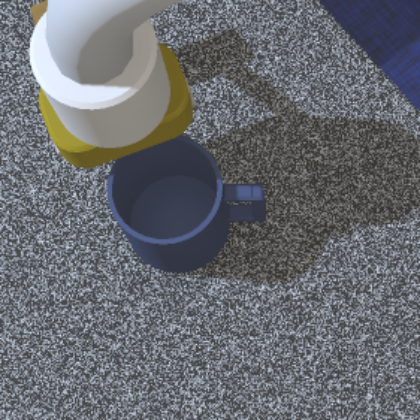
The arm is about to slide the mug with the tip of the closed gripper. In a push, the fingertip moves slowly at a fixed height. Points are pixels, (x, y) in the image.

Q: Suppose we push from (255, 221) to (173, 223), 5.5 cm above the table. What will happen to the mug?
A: It slides, and turns clockwise by about 25° (seen from above).
